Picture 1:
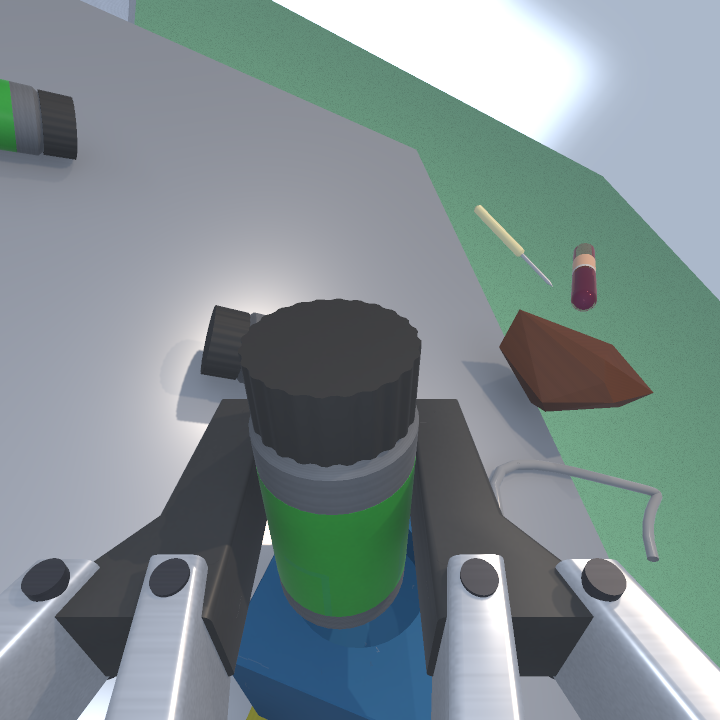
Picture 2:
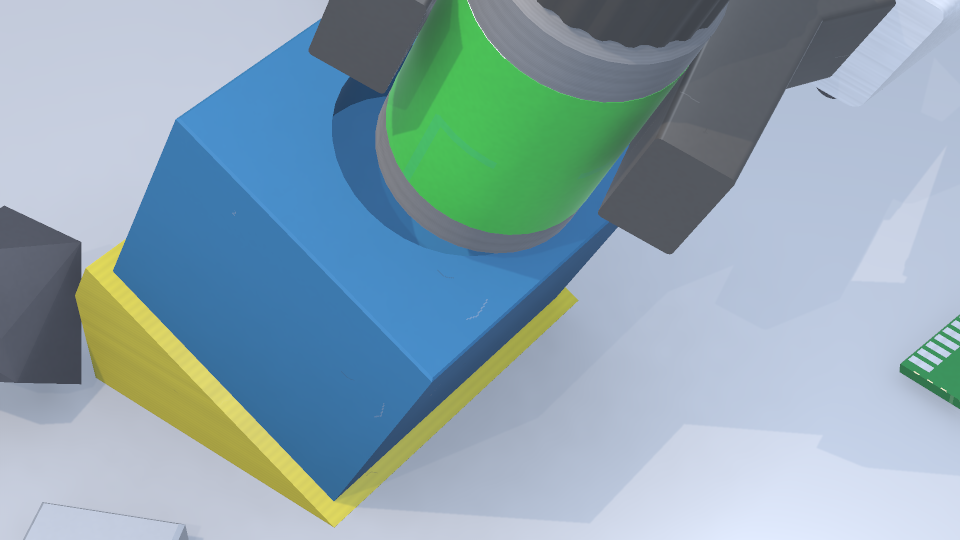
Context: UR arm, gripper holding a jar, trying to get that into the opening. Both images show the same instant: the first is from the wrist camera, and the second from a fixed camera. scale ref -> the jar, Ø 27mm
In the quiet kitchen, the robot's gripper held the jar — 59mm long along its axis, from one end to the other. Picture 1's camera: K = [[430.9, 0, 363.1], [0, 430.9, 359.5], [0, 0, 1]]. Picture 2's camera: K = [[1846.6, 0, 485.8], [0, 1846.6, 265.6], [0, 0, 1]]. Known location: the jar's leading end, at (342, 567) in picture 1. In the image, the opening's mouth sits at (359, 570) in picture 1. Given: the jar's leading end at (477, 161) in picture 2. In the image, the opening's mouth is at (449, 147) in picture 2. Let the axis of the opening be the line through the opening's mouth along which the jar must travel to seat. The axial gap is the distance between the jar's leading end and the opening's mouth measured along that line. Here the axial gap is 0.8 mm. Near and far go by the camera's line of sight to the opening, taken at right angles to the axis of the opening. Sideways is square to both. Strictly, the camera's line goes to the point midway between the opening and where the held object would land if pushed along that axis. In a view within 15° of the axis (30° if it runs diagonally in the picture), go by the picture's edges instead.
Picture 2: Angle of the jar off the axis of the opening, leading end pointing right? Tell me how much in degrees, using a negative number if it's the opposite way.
2

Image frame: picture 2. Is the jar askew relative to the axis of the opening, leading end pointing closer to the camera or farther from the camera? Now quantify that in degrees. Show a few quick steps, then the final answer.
If it were straight, the jar would be seen about 37° from end-on
It's seen about 34° from end-on
Its back end leans 37 - 34 = 3° closer to the camera, so its leading end points farther from the camera
Answer: Farther, 3°
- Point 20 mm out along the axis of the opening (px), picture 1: (356, 519)
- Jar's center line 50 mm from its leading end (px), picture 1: (333, 391)
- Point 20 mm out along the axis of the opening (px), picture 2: (507, 59)
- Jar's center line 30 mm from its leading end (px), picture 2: (559, 31)
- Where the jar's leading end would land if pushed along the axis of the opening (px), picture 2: (474, 165)
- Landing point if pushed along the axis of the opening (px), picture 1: (342, 569)

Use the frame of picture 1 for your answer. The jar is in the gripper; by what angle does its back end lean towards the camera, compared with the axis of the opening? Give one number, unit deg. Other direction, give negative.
-3

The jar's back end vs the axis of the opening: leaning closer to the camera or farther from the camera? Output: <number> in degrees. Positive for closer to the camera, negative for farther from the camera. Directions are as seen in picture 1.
-3
